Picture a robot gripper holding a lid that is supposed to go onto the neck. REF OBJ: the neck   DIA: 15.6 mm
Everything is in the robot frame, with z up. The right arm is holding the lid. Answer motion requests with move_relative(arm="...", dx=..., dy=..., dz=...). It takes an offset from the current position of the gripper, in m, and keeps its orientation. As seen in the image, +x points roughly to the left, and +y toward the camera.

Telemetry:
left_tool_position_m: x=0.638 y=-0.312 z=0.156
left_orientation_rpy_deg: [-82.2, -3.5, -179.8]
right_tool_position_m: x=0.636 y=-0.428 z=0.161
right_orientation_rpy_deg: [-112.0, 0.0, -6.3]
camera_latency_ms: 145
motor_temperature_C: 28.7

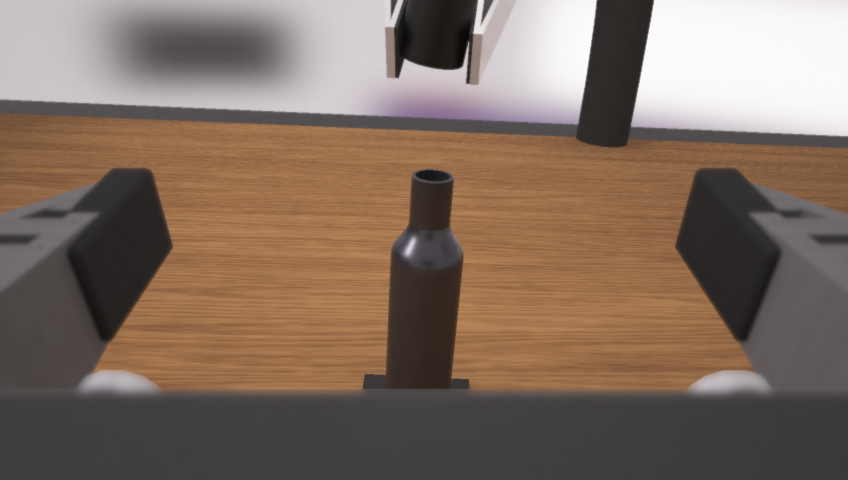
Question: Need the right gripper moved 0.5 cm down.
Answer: move_relative(arm="right", dx=0.000, dy=0.000, dz=-0.005)
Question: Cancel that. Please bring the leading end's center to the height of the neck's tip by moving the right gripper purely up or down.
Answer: move_relative(arm="right", dx=0.000, dy=0.000, dz=-0.041)
